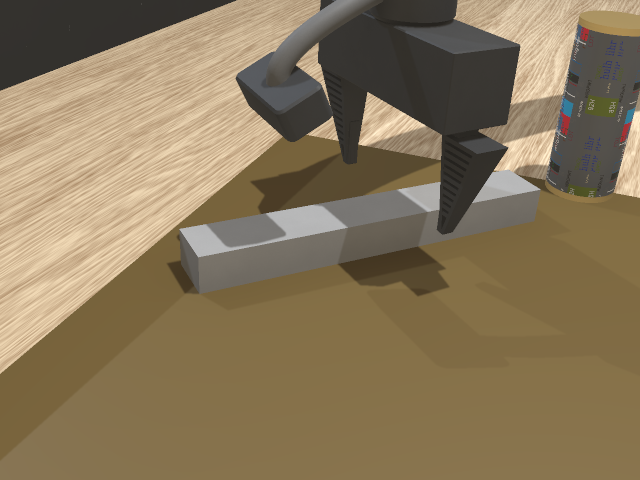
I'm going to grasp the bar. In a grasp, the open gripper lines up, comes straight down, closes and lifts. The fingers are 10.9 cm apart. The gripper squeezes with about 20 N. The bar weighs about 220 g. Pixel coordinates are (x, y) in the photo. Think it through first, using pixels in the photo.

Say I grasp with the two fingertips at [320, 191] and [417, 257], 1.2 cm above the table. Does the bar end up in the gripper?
Way in: clear.
The fingers overlap it by 1.3 cm from their tips.
Width at the pads: 3.7 cm
Once gripped, the pads press on it about 5° from head-on.
Weight: about 220 g
Center of mass: [371, 224], 0.1 cm horizontally from the middle of where it's gripped
The pads can hold that.
Answer: Yes.
